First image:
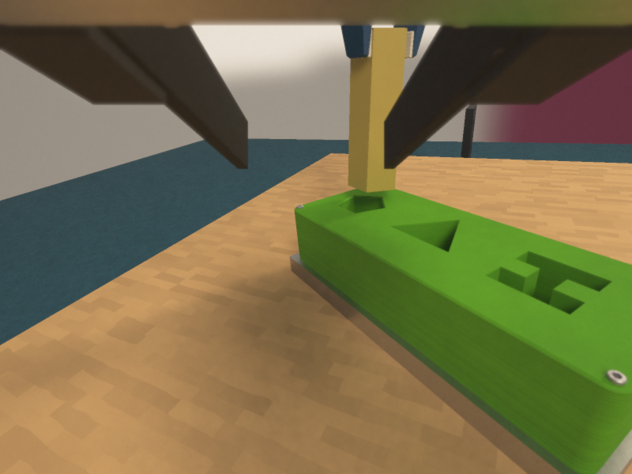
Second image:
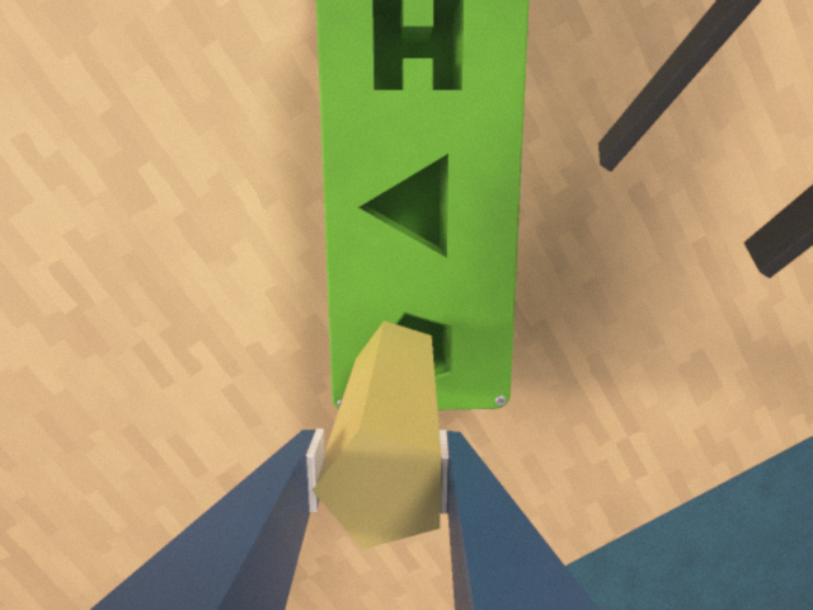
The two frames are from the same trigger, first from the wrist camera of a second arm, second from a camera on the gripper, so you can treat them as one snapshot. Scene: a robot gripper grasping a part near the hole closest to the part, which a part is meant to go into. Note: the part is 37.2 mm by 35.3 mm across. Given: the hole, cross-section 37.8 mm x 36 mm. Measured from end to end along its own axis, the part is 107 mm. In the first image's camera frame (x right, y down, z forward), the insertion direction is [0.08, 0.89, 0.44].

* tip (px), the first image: (372, 185)
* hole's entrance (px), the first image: (362, 203)
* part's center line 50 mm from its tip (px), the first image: (375, 119)
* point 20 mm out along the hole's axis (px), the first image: (361, 179)
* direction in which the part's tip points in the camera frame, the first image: [0.02, 0.91, 0.42]
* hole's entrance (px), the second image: (417, 350)
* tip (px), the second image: (397, 359)
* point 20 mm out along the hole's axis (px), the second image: (420, 365)
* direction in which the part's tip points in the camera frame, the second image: [0.02, -0.23, 0.97]
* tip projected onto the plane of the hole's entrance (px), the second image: (396, 350)
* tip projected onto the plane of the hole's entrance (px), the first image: (372, 200)

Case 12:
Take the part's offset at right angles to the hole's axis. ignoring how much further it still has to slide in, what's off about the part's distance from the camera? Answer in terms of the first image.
it's too far

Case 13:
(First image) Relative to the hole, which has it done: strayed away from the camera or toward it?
away

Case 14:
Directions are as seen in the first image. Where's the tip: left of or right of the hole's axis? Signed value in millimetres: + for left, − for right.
-8.3

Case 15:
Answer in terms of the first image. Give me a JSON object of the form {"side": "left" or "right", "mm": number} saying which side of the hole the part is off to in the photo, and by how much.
{"side": "right", "mm": 8.3}

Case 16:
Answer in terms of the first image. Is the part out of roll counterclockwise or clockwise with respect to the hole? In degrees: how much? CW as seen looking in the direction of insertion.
0°

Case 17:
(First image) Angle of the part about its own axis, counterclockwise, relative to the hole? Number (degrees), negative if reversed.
0

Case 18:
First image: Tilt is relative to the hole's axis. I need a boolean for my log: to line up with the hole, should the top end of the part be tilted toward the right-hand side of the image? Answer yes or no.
no

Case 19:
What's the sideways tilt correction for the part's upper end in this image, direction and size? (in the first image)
Left, 3°

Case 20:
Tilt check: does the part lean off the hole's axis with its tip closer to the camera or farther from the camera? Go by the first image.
closer

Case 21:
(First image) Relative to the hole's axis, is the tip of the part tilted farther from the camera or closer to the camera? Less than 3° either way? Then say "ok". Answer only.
ok

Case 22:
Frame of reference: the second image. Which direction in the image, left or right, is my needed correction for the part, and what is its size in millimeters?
Right, 10.3 mm

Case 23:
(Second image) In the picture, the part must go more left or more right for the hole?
More right

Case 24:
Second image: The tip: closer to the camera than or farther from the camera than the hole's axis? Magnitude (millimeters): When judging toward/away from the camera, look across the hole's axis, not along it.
closer, 1.7 mm

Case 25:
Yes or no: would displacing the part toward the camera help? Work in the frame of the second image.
No
